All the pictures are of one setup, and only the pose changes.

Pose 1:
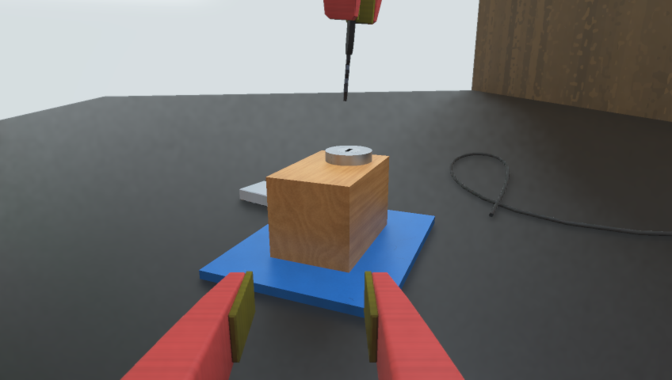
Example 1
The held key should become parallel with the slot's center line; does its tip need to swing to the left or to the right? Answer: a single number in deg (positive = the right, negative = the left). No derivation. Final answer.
5
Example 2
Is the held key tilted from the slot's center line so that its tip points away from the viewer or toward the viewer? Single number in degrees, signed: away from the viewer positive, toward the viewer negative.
2
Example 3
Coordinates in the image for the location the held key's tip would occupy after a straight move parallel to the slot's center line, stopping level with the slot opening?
[344, 149]
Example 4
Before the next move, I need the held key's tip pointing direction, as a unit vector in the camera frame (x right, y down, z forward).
[-0.08, 0.95, 0.32]

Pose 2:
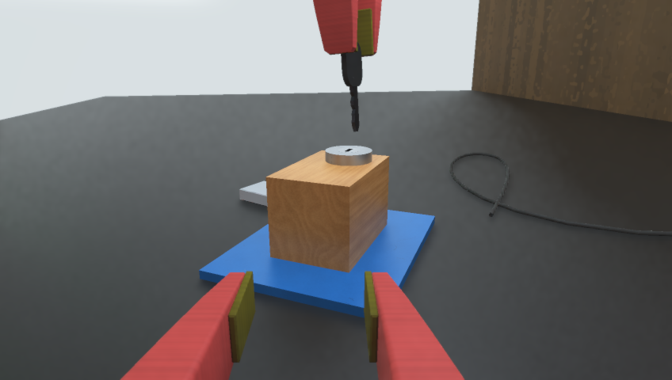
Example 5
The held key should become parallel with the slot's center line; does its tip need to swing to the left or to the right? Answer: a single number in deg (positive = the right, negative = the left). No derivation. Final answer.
-4
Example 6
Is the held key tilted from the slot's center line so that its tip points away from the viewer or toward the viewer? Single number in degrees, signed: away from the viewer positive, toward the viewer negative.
-5
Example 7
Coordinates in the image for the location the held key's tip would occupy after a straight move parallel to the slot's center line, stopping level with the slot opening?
[355, 150]
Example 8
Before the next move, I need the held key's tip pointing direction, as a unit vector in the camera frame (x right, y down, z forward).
[0.06, 0.98, 0.20]

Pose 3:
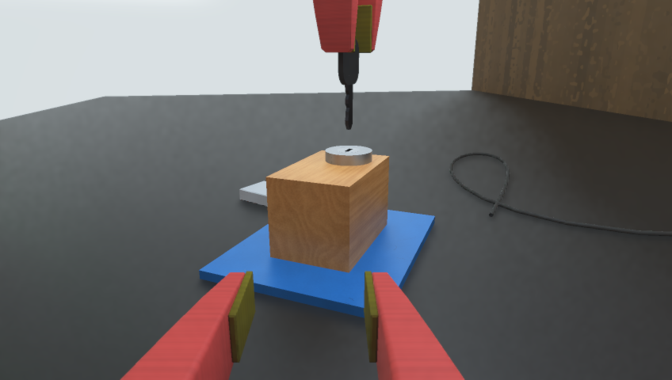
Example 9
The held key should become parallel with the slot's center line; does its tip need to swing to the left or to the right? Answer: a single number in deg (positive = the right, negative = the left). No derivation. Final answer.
0
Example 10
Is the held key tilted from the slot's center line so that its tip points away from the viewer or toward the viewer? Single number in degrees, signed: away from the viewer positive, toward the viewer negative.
0
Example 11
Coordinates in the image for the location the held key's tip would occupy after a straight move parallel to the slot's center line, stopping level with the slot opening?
[348, 150]
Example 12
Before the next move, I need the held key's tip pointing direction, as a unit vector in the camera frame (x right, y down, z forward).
[0.00, 0.96, 0.29]

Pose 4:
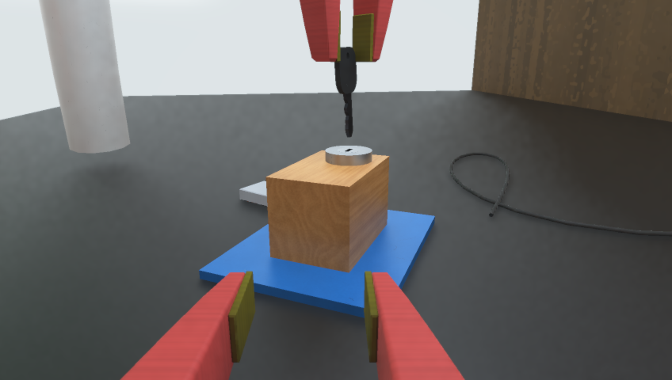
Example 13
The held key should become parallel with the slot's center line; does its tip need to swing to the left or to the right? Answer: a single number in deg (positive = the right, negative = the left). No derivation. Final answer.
-3
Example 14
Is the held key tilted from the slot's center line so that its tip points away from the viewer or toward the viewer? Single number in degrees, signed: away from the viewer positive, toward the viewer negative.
1
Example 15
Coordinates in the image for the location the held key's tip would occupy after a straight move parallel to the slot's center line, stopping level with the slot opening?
[349, 149]
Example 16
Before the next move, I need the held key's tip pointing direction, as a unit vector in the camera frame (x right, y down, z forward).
[0.06, 0.95, 0.30]
